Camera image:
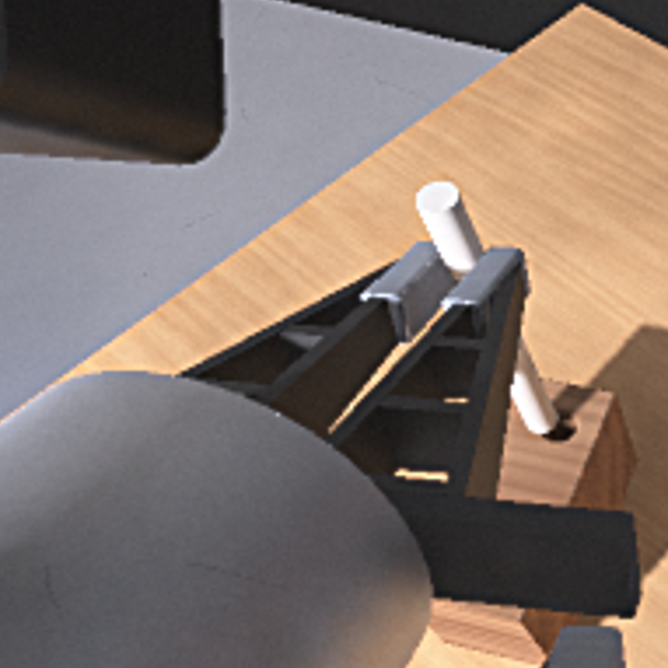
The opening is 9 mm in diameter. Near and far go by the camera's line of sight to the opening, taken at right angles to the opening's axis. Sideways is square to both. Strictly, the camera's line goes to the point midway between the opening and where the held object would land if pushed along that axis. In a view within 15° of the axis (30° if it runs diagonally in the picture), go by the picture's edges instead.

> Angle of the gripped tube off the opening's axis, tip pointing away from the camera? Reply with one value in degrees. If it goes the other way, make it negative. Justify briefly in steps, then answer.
If it were straight, the gripped tube would be seen about 37° from end-on
It's seen about 37° from end-on
Its upper end leans 37 - 37 = 0°
=> 0
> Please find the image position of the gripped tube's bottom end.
[542, 421]
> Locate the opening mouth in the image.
[560, 426]
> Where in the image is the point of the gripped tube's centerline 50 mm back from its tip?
[484, 296]
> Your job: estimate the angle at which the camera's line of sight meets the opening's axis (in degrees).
36 degrees
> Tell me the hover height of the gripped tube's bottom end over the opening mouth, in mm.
2.1 mm
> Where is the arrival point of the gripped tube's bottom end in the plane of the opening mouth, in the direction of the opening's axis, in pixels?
[544, 425]
